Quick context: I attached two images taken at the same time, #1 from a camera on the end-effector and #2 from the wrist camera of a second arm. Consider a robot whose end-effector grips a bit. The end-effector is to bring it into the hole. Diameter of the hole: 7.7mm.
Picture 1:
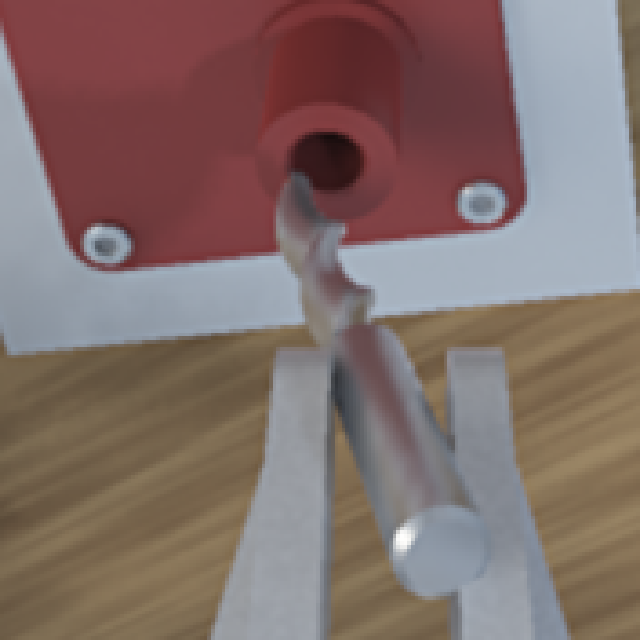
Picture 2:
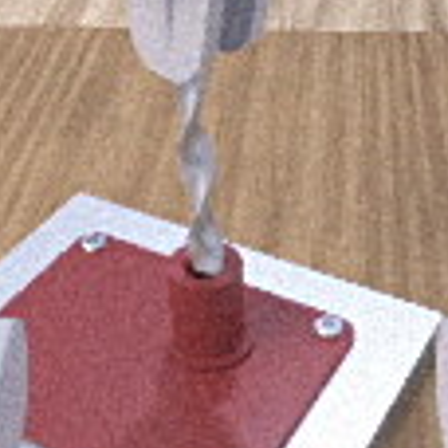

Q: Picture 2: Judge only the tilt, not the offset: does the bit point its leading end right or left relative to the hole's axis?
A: Right
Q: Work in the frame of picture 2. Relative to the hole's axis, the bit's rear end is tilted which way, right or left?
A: Left
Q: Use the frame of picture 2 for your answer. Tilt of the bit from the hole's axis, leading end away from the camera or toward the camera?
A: Toward
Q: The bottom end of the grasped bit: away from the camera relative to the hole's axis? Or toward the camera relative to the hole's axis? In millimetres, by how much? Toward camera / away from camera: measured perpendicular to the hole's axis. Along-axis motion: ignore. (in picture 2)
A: Toward, 4.3 mm
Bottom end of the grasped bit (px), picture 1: [298, 203]
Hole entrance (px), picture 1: [327, 165]
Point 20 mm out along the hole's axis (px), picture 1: [314, 285]
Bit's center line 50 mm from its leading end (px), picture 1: [388, 422]
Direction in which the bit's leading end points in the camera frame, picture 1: [-0.19, -0.26, 0.95]
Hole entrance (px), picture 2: [204, 264]
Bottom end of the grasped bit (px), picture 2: [207, 268]
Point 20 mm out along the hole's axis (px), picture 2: [199, 179]
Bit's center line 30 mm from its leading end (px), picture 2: [189, 115]
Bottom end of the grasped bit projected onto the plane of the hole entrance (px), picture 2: [207, 278]
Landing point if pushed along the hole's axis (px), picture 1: [300, 190]
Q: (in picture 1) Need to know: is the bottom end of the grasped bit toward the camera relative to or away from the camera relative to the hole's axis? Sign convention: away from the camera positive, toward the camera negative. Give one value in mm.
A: 3.5
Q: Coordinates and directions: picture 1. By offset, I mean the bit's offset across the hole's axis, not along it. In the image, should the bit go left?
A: No
